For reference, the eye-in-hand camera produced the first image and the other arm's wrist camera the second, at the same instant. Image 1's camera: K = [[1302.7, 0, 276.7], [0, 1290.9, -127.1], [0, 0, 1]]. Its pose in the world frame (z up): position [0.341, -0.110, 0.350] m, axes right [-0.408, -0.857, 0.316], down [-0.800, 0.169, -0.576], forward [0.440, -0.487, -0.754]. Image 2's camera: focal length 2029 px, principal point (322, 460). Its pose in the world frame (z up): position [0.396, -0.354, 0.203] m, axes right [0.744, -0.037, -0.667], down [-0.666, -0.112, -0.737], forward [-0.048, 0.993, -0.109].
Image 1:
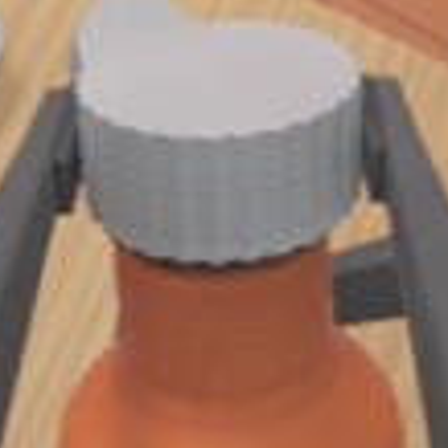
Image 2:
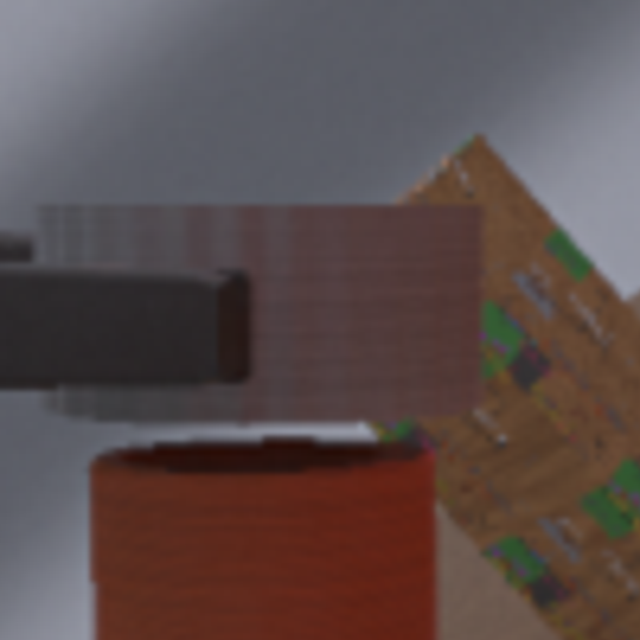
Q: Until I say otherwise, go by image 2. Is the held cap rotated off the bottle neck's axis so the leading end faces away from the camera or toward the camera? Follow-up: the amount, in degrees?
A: 0°
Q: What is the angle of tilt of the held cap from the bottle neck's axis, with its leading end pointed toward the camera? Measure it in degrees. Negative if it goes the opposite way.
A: 0
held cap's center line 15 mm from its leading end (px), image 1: (219, 84)
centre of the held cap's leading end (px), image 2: (261, 404)
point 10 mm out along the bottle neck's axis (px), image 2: (260, 336)
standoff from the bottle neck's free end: 4.3 mm
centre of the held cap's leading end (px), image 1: (224, 186)
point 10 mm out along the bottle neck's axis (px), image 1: (217, 149)
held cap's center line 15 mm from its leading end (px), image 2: (260, 226)
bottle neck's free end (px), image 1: (220, 215)
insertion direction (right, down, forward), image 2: [0.02, 0.99, 0.11]
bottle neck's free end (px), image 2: (262, 453)
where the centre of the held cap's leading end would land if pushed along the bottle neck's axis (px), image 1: (225, 213)
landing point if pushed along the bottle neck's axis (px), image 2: (262, 454)
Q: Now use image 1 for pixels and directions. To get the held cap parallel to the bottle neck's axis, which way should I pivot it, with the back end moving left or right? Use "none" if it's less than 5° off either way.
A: none
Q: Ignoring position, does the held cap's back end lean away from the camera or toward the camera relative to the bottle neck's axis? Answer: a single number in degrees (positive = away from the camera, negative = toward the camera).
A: 1
